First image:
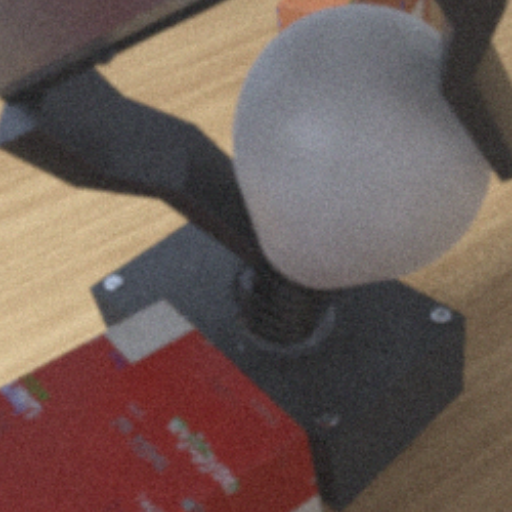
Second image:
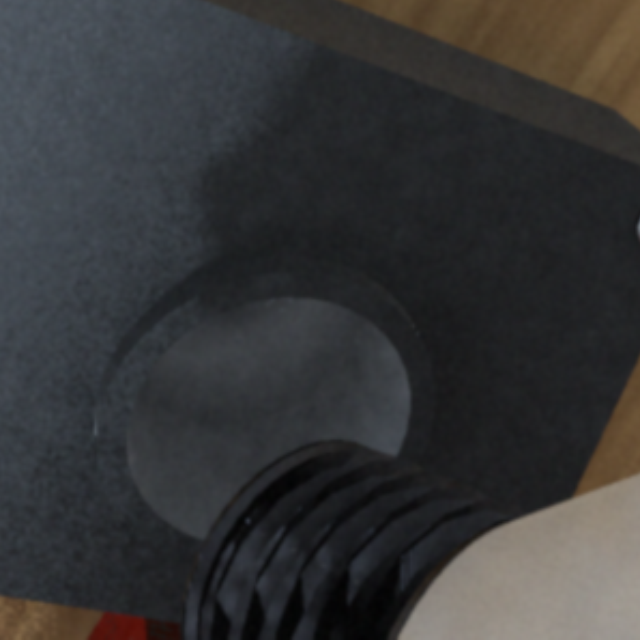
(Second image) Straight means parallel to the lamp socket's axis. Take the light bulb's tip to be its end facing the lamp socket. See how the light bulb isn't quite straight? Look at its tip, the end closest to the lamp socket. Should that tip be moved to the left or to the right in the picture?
Right
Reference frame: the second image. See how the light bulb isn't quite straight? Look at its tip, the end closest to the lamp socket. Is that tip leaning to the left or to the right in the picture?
Left
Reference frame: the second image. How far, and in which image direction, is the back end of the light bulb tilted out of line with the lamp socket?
29° to the right
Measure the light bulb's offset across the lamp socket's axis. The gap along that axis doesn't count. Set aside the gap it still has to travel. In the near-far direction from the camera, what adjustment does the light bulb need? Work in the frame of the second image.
Move it nearer the camera.
